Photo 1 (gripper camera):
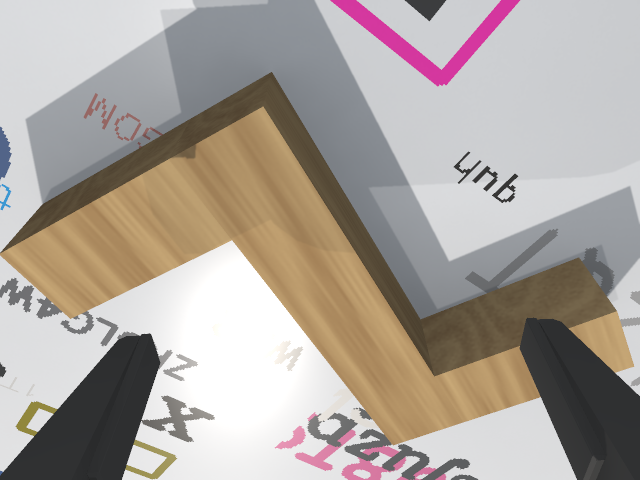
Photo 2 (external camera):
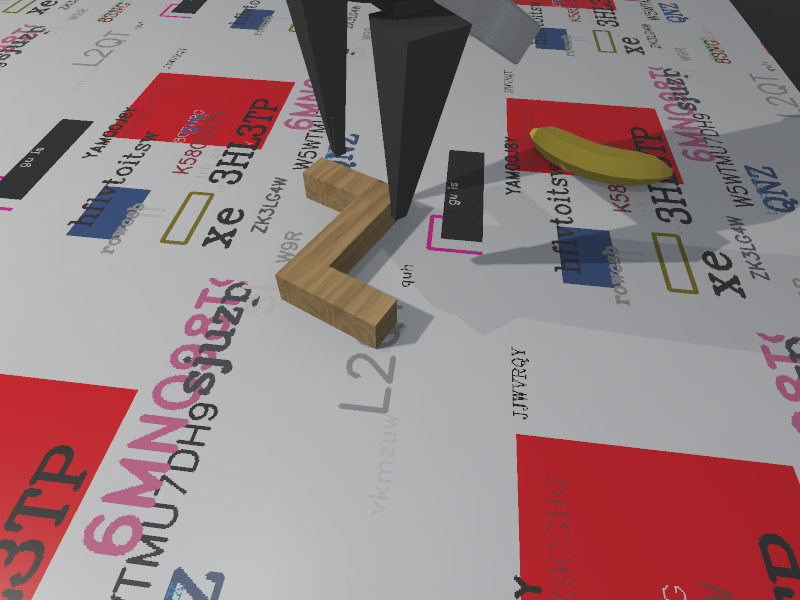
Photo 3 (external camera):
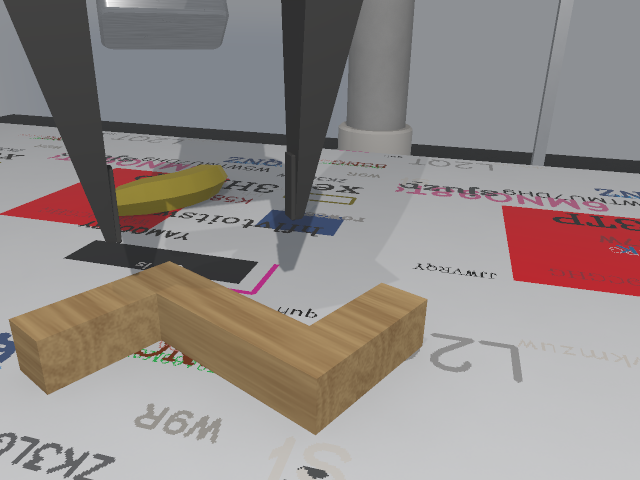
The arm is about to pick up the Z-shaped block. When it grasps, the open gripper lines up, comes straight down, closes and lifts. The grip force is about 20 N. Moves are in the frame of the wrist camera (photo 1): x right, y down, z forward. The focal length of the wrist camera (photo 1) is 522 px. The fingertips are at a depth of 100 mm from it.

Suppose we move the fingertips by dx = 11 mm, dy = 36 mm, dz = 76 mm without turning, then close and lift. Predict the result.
A finger catches its edge, and pushes it aside.
